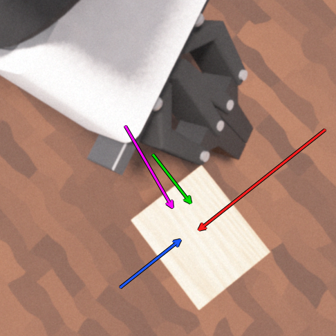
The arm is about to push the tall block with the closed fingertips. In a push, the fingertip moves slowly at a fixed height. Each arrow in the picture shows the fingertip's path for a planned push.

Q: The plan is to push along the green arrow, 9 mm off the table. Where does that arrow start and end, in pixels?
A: From (153, 154) to (190, 202)

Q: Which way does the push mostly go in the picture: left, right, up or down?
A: down

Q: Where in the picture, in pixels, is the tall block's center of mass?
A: (187, 228)

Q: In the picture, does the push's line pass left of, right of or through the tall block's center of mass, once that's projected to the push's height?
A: Right of it

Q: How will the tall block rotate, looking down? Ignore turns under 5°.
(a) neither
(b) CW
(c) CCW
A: b
